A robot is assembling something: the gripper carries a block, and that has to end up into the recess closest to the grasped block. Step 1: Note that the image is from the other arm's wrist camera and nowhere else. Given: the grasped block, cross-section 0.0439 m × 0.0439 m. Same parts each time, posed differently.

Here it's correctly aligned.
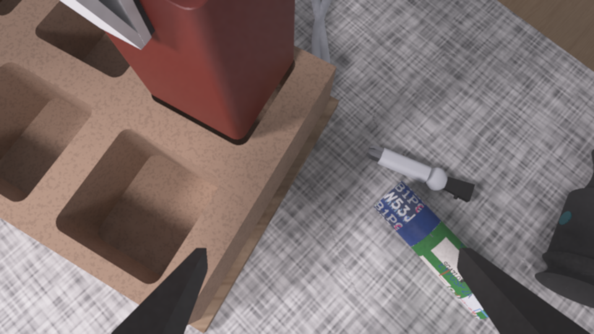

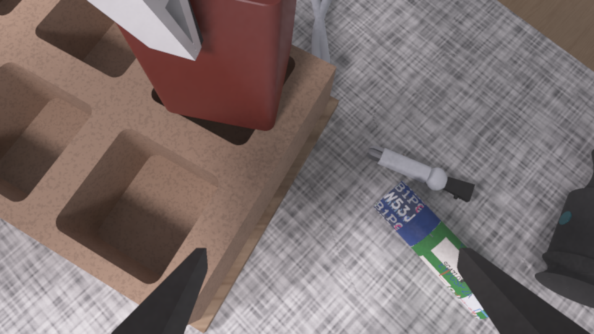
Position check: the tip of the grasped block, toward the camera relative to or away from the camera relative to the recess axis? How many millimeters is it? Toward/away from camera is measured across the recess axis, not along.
away, 0.5 mm
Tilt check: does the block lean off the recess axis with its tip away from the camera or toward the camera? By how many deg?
away, 1 deg
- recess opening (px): (224, 78)
